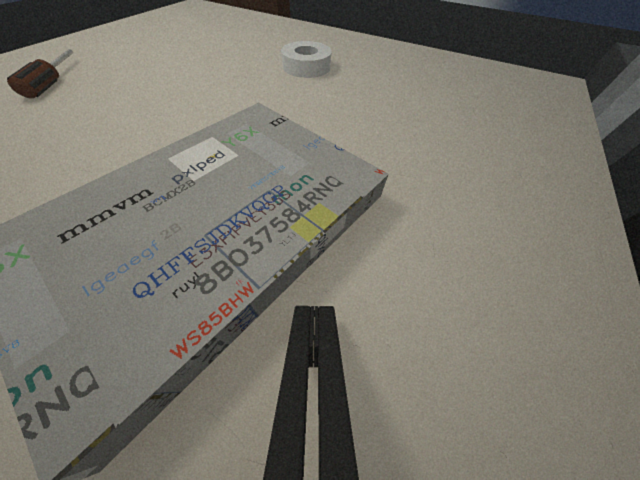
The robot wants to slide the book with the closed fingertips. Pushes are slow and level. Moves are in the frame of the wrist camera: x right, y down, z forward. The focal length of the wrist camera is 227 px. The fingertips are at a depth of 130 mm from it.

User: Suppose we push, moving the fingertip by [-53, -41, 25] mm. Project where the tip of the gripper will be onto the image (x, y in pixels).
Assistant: [237, 242]

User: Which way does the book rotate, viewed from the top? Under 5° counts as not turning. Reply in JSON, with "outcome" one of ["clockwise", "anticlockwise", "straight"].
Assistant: {"outcome": "straight"}
